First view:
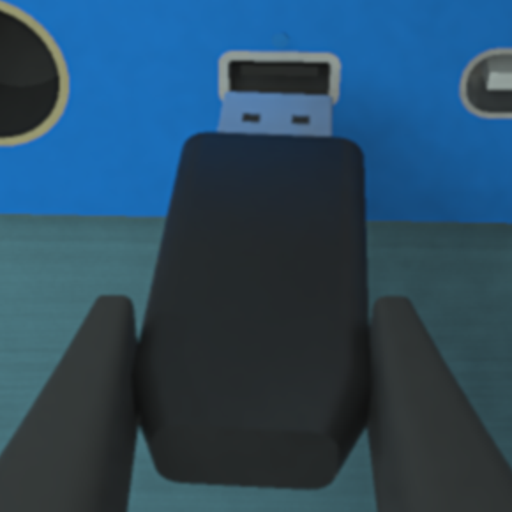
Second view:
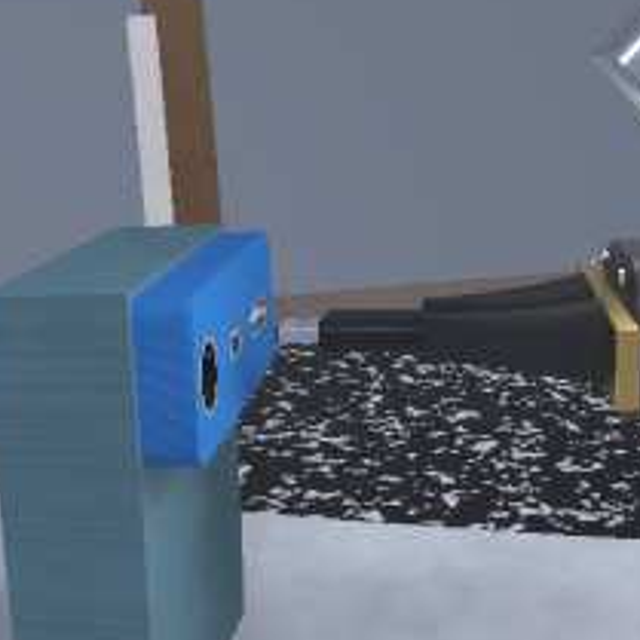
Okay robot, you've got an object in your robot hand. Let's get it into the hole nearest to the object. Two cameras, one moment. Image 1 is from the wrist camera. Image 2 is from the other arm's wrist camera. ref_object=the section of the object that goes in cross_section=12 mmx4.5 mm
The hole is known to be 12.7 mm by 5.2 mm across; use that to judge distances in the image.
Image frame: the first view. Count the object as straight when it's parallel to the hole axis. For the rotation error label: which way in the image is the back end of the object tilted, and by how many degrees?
Left, 2.4°

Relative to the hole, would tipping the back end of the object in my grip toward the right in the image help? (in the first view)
Yes

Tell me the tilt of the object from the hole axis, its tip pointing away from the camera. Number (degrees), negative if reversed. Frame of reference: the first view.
0.1

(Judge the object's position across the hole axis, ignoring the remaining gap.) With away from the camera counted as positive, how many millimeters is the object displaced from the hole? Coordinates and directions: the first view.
-3 mm

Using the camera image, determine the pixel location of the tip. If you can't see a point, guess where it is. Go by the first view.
[278, 110]

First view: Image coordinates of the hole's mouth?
[279, 80]

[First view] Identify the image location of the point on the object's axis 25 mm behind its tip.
[265, 244]

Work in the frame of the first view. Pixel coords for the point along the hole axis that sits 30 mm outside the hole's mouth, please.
[277, 221]

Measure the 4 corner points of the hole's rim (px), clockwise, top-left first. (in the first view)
[227, 59], [331, 61], [329, 99], [228, 97]

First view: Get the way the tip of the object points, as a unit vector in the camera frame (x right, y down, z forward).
[0.06, -0.67, 0.74]

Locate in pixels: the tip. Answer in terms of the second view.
[282, 330]

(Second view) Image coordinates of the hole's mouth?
[236, 342]

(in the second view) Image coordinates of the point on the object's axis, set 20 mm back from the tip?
[351, 330]

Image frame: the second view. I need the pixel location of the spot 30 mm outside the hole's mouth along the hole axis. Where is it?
[340, 341]

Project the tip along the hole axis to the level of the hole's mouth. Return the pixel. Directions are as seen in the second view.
[235, 331]

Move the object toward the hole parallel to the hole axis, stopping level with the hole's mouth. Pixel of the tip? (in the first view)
[278, 55]
